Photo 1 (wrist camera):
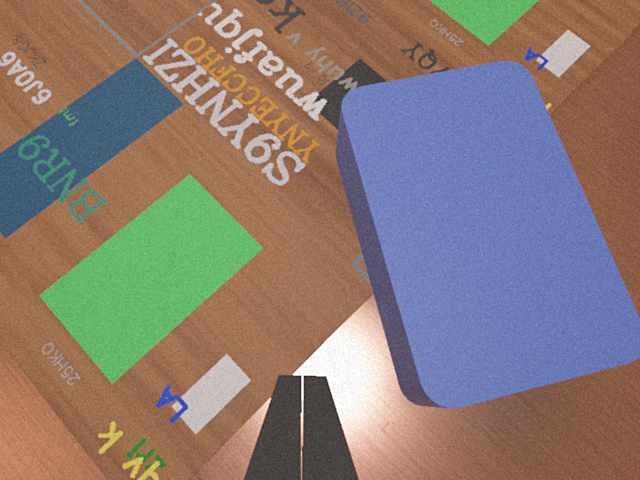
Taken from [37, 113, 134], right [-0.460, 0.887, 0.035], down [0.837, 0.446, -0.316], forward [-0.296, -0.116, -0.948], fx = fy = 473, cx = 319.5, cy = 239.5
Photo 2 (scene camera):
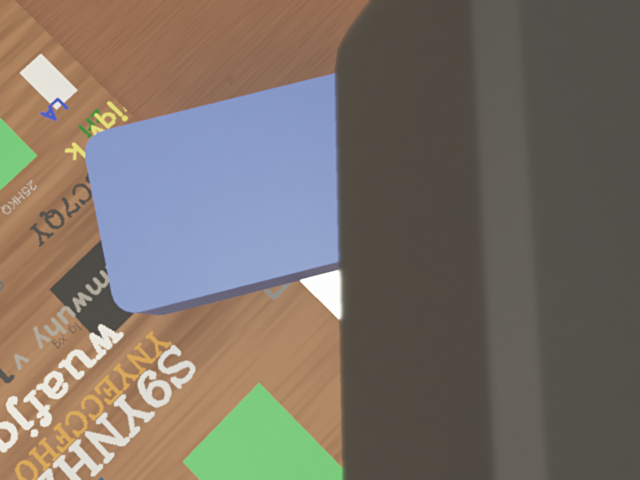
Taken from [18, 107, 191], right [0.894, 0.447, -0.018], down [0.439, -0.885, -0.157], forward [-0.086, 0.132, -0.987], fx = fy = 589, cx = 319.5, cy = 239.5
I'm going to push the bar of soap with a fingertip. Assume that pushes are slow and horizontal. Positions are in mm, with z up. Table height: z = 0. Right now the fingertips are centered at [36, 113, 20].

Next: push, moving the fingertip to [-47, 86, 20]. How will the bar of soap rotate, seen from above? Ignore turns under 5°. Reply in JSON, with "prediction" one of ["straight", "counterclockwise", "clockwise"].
{"prediction": "clockwise"}

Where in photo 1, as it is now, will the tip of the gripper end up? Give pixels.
[355, 78]
